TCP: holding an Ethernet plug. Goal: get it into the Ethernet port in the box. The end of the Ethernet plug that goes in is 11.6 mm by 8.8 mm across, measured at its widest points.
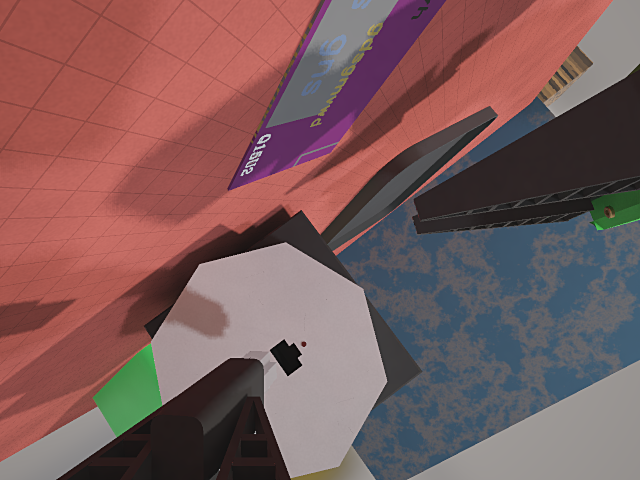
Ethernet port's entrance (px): (285,357)
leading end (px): (260,368)
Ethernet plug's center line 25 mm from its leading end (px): (230,398)
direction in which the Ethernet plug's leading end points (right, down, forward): [0.16, 0.02, 0.99]
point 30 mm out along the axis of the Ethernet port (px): (272,375)
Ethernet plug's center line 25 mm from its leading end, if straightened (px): (240,389)
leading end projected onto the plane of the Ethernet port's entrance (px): (272,356)
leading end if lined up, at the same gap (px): (276,370)
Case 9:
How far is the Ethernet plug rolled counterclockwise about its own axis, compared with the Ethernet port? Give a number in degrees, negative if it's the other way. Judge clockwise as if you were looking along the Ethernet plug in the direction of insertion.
-37
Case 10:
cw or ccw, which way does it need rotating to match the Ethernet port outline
ccw
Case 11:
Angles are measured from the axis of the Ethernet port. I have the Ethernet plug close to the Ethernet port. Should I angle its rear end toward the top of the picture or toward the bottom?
Top
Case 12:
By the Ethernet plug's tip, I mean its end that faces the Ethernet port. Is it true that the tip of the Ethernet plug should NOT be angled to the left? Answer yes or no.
no
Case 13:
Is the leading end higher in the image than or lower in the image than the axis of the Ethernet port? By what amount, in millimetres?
0.3 mm higher
